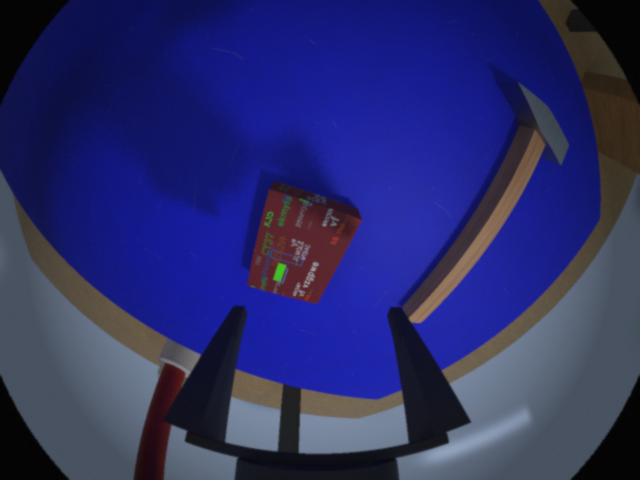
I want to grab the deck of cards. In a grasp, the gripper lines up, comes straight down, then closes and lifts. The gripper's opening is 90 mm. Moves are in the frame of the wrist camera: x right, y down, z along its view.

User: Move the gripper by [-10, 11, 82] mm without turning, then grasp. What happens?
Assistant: It slips out as the fingers close.

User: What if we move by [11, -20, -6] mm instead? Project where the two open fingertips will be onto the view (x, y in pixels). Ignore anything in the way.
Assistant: [259, 281] and [410, 281]

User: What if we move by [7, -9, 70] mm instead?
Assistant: [277, 278] and [373, 278]

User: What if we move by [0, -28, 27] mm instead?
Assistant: [256, 262] and [379, 263]

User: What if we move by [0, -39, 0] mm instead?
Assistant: [243, 249] and [391, 250]
